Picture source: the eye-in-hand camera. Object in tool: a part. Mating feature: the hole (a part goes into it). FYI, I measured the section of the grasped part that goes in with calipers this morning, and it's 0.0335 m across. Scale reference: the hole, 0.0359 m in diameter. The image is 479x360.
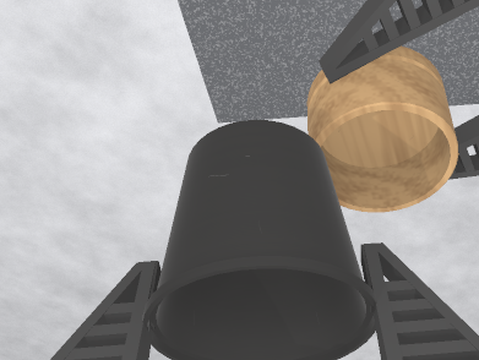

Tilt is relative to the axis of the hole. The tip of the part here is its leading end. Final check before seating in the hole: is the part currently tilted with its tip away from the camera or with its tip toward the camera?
It is tilted with its tip 5° toward the camera.
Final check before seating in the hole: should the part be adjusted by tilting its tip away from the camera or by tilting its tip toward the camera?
It should be adjusted by tilting its tip 5° away from the camera.
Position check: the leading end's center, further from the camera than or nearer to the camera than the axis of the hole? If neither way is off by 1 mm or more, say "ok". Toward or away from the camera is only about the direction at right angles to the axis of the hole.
nearer
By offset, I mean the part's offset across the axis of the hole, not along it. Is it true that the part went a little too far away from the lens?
No
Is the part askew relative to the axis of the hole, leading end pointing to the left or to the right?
left
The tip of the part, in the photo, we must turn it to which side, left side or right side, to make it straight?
right
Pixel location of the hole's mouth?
x=383, y=163
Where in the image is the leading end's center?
x=257, y=170
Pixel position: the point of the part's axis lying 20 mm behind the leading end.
x=259, y=238
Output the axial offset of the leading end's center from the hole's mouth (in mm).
13.4
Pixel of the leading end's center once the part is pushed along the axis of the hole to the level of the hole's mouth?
x=258, y=133
